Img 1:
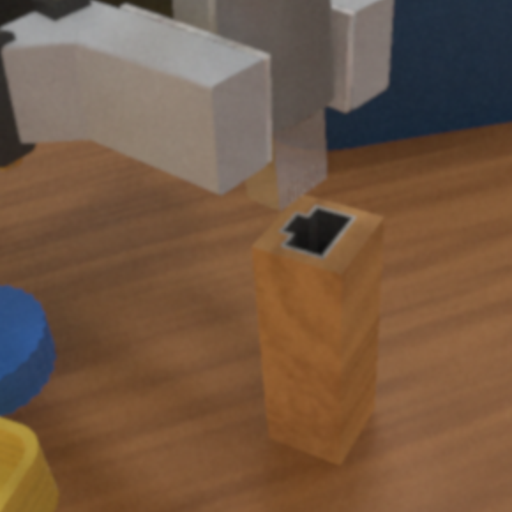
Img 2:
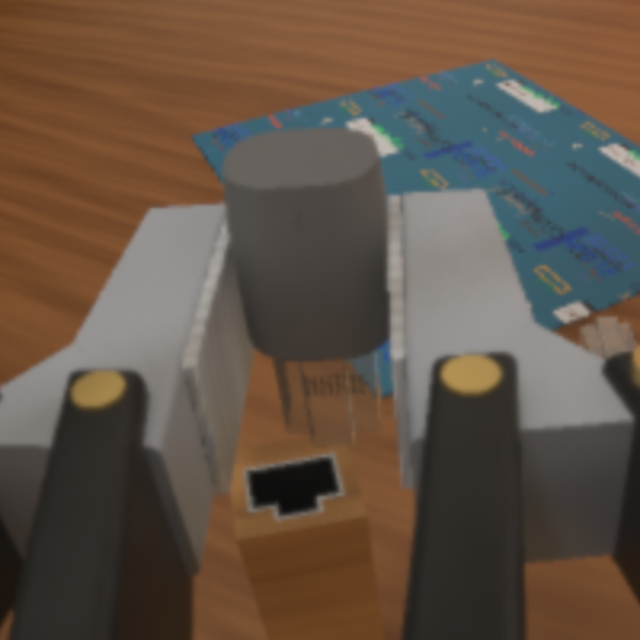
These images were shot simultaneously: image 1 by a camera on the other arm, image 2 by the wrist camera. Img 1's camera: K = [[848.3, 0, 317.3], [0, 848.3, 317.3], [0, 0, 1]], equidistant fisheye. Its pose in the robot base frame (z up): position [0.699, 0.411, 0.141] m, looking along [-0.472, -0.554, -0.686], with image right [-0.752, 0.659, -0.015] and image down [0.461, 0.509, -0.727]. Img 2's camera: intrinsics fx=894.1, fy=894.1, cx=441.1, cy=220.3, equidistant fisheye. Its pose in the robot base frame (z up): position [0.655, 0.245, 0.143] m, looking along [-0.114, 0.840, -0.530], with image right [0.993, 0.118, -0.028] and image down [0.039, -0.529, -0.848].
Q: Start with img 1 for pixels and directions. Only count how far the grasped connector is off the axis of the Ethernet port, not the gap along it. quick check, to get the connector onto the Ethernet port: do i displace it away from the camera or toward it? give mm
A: away from the camera, 5.3 mm

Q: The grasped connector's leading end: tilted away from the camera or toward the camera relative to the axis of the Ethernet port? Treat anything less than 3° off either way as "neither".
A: neither

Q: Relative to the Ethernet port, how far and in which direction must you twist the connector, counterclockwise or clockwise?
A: Twist it 12° counterclockwise.

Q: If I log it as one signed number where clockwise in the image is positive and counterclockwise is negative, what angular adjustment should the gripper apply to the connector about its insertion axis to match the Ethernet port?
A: -12°

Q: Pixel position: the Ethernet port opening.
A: [319, 231]

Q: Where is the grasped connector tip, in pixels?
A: [288, 188]

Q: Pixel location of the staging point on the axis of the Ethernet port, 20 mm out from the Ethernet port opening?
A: [317, 131]

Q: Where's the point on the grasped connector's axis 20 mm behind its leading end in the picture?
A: [279, 75]

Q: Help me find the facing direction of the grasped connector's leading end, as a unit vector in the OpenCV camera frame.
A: [0.04, 0.74, 0.67]

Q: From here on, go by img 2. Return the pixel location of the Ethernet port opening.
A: [292, 482]

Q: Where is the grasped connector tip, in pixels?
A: [335, 415]

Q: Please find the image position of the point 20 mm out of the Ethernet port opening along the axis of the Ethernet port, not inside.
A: [270, 374]

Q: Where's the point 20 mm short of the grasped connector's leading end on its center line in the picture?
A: [317, 292]

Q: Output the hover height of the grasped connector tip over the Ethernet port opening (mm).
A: 12.8

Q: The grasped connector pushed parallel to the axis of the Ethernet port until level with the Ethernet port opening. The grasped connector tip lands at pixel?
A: [345, 482]

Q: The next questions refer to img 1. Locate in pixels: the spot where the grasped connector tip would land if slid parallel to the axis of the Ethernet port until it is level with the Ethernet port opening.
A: [290, 251]
